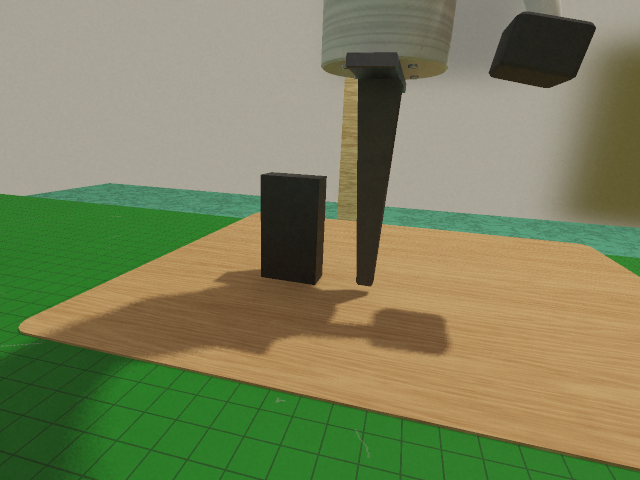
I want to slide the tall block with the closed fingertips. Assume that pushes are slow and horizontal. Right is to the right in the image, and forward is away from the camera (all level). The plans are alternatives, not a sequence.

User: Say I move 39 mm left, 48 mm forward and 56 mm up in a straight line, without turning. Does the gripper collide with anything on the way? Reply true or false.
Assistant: true

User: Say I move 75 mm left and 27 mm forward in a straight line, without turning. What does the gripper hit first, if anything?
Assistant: The tall block

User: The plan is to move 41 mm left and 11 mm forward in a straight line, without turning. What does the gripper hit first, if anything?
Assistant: The tall block
